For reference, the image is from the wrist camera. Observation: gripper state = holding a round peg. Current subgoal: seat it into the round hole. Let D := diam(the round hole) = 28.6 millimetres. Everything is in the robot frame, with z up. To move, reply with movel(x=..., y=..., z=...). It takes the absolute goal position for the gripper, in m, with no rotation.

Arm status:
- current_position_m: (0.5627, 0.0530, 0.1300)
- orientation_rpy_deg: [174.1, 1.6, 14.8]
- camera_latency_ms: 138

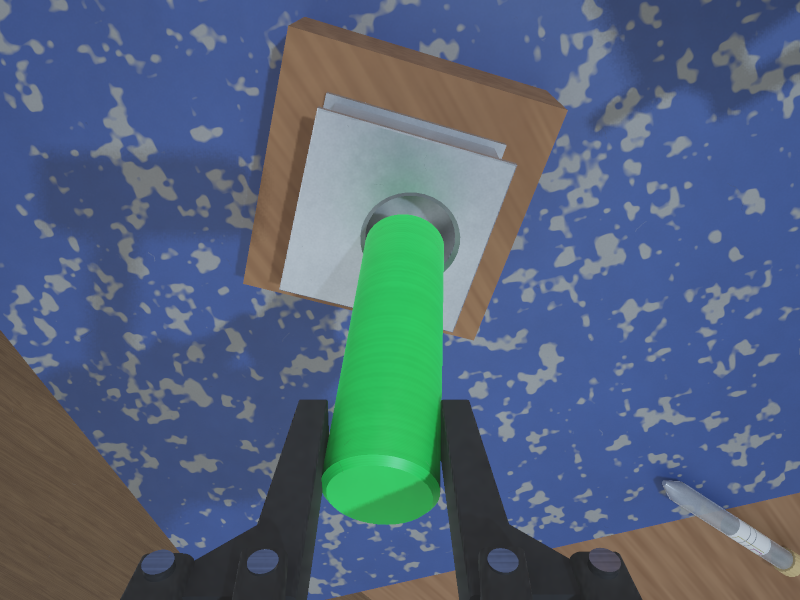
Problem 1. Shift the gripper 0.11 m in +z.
movel(x=0.5627, y=0.0530, z=0.2400)

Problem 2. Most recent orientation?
[174.1, 1.6, 14.8]
